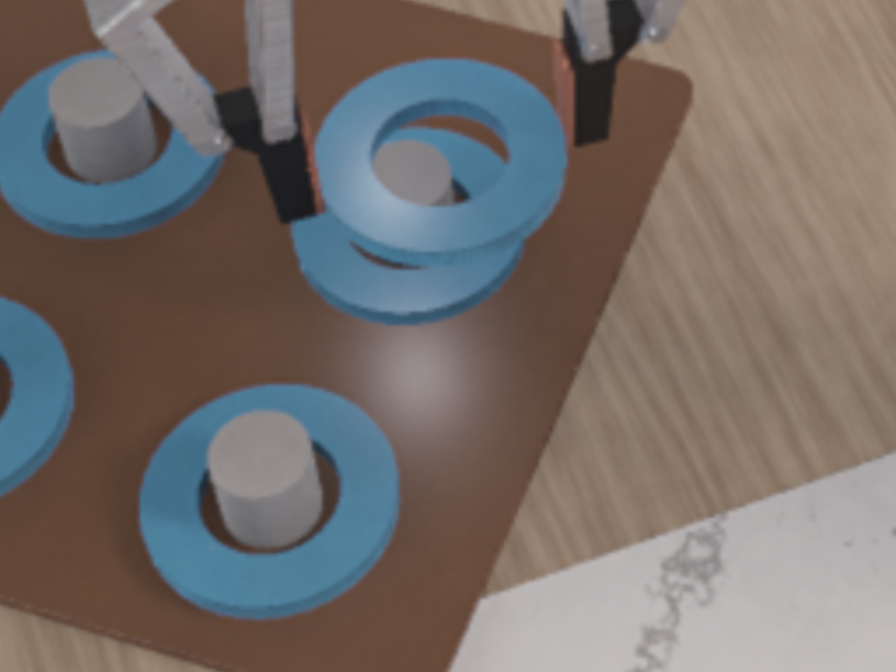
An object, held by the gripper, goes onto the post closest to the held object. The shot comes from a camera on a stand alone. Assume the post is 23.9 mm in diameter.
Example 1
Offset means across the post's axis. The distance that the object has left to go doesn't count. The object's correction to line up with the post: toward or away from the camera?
Away

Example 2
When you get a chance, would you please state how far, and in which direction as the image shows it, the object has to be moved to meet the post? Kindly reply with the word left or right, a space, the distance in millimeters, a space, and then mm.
left 10 mm

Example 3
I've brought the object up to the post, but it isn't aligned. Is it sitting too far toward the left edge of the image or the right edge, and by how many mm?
The right edge, 10 mm

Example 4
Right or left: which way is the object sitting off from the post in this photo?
right
